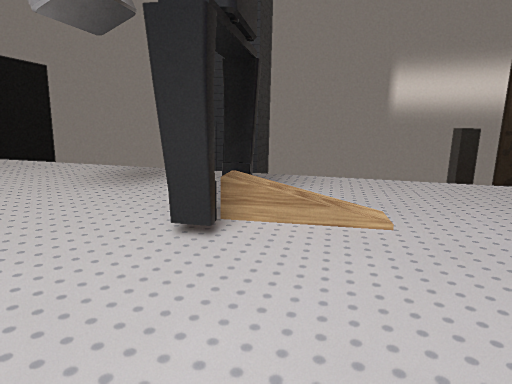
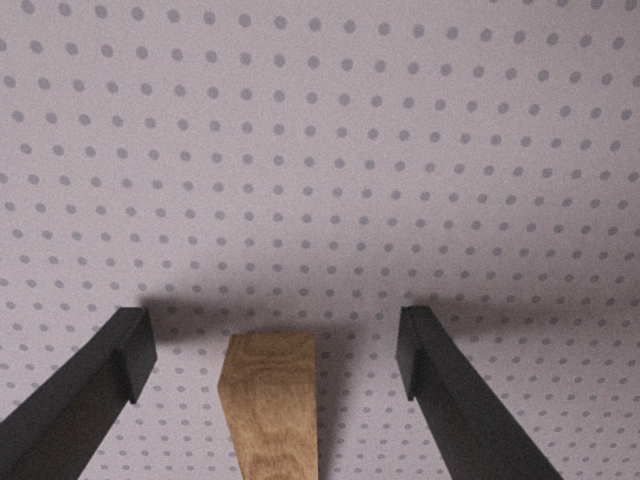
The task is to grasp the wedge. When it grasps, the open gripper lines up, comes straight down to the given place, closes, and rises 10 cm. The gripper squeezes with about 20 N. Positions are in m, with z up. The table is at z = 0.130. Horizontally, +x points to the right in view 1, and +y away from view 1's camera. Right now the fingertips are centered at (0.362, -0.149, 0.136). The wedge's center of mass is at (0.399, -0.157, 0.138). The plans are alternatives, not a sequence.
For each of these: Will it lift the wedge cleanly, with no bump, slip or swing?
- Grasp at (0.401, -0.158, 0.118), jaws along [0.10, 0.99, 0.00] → No
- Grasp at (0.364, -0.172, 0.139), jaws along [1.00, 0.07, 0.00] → No
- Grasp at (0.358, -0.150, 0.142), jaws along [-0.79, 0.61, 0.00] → No
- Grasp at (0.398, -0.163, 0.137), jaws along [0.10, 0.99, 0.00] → Yes
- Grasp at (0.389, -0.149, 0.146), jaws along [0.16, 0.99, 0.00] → Yes
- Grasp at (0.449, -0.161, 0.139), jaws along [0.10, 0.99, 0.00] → No
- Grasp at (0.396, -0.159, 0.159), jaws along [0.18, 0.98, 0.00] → No
